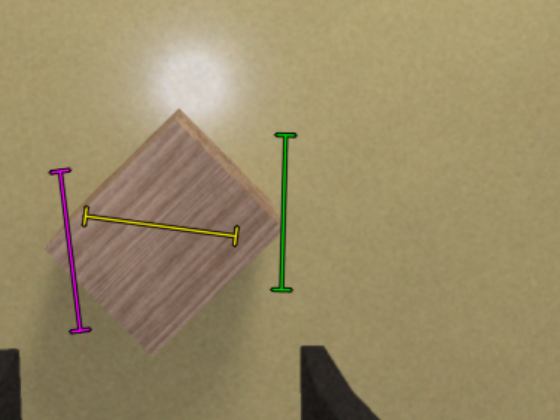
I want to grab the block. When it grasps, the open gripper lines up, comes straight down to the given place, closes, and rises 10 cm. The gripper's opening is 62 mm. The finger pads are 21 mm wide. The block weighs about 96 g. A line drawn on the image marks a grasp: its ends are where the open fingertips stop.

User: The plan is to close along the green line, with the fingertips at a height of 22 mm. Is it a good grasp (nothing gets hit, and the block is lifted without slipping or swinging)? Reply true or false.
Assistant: false
